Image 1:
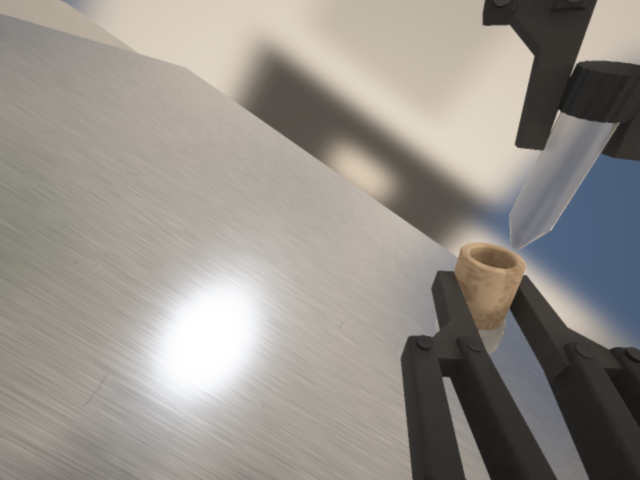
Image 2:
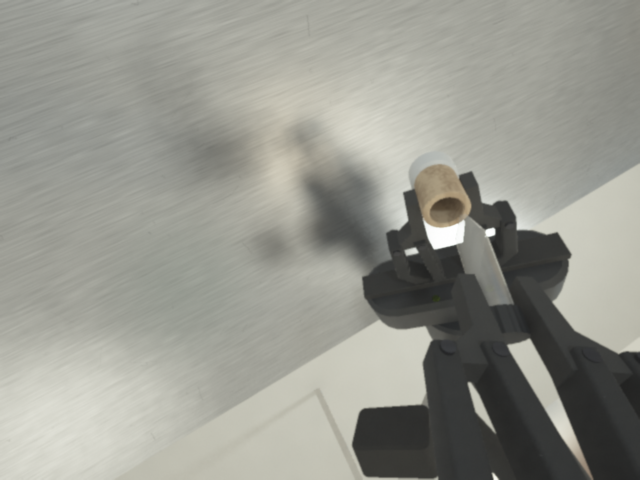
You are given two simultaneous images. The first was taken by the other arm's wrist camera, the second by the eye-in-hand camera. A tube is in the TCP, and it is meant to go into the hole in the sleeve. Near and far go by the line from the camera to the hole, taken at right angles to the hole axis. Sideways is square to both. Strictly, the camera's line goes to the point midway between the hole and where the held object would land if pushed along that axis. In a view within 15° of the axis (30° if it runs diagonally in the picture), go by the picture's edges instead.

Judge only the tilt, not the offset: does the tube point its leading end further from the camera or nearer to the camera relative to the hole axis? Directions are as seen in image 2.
Nearer
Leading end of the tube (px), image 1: (515, 246)
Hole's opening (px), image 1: (492, 256)
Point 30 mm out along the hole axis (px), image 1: (520, 177)
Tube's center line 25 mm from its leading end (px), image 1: (549, 186)
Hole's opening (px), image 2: (446, 211)
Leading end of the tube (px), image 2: (463, 216)
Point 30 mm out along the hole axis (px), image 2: (463, 255)
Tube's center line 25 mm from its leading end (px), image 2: (479, 262)
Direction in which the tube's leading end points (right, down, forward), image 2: [0.00, -0.82, 0.57]
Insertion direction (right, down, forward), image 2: [0.07, -0.67, 0.74]
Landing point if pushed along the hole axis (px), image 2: (460, 209)
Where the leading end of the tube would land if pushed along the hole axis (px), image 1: (511, 258)
